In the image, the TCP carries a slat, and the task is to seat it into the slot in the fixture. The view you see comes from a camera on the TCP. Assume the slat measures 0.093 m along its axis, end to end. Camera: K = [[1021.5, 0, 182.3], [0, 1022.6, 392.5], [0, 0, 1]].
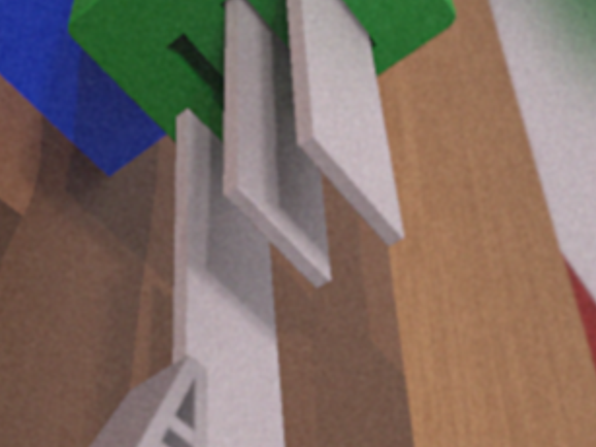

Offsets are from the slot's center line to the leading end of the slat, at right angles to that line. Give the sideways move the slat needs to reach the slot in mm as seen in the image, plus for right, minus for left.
-1.3 mm
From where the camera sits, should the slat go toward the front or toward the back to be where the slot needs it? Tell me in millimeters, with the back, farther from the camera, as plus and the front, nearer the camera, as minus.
-7.9 mm
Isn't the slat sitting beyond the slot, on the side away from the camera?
Yes
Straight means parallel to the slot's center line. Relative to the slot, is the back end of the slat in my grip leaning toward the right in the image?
Yes
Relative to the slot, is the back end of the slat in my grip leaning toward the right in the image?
Yes
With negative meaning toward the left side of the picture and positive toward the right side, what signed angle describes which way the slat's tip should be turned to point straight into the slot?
+2°
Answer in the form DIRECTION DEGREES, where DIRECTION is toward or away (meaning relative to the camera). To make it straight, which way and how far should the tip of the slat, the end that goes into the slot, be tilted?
away 2
